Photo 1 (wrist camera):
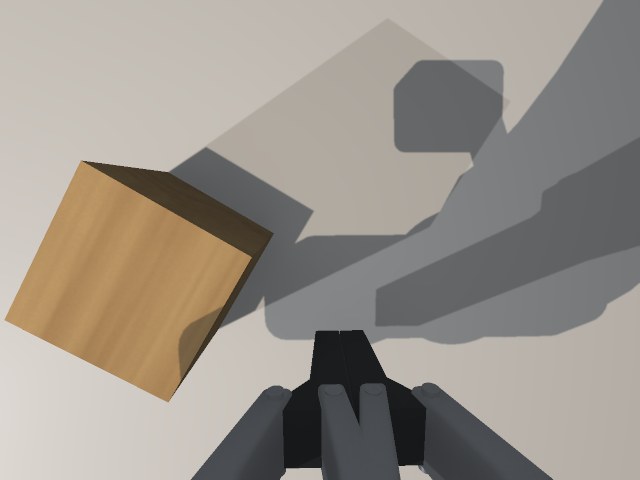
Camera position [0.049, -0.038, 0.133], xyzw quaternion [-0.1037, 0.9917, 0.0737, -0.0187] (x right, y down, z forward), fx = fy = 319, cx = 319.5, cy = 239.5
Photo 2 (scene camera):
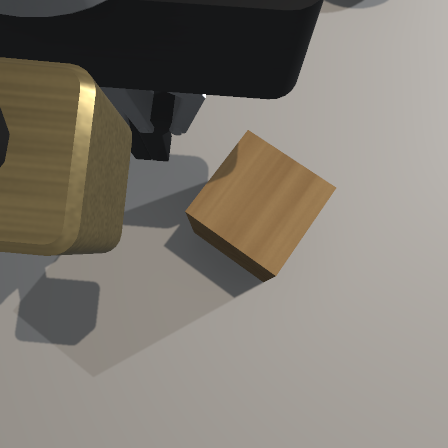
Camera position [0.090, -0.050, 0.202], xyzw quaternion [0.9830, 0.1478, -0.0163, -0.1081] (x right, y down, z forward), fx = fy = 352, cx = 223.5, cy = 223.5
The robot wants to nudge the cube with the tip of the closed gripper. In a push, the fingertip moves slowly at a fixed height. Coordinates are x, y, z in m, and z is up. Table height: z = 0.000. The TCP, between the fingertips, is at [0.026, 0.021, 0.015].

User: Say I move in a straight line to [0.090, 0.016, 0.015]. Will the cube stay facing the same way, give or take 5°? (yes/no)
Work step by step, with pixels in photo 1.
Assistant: The push goes from [339, 349] to [179, 307].
In photo 1, it goes mostly left.
The center of mass is at [168, 267]. Projected to the push's height, it's at [179, 261].
The push's line passes below the center of mass.
Pushing left, below the center of mass, turns it clockwise.
Answer: no
